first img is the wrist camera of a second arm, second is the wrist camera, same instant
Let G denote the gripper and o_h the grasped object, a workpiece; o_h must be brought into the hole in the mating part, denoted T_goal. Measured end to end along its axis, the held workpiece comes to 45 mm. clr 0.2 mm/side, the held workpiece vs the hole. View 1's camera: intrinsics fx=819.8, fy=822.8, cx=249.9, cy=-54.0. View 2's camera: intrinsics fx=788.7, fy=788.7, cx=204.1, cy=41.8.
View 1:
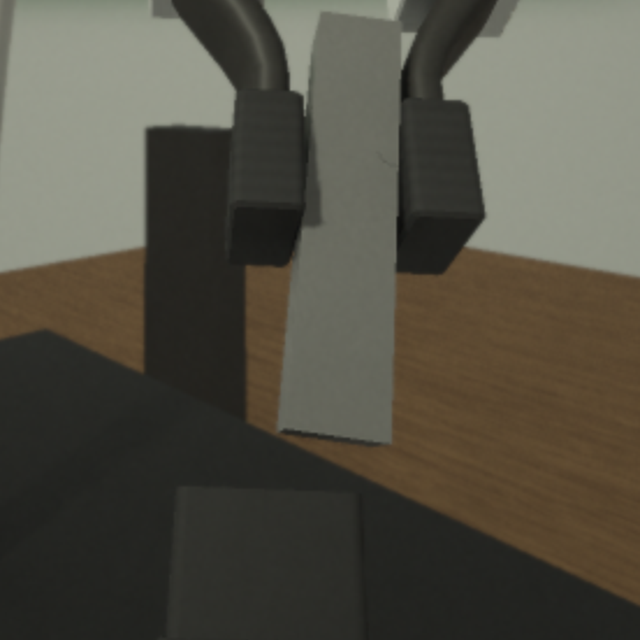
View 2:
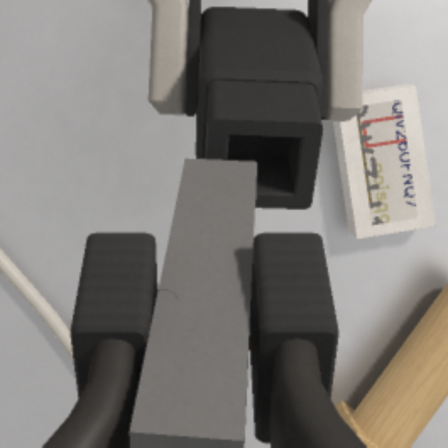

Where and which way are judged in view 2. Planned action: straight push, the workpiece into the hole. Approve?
Not yet. Swing the workpiece's tail end 4.5° right and 6.7° away from the camera, pivoting on its tip. Roll it 2.7° clockwise, as seen from its tail end. Move the workpiece 6.3 mm right. Then guide it straight in.
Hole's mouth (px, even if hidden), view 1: (266,500)
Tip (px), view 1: (330,438)
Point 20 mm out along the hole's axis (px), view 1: (270,283)
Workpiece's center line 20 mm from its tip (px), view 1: (343,234)
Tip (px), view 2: (220,190)
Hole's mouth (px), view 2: (262,166)
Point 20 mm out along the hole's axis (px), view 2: (272,266)
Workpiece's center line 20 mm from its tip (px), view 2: (209,285)
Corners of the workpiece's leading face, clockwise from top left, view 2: (184,158), (257,161), (254,221), (185,217)
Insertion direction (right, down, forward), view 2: [0.00, -0.50, 0.86]
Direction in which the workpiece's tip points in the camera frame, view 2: [0.09, -0.40, 0.91]
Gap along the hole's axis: 5.4 mm
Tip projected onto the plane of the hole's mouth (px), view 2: (219,166)
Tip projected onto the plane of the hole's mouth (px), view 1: (332,502)
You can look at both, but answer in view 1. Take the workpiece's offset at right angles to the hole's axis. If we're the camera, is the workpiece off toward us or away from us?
away from us
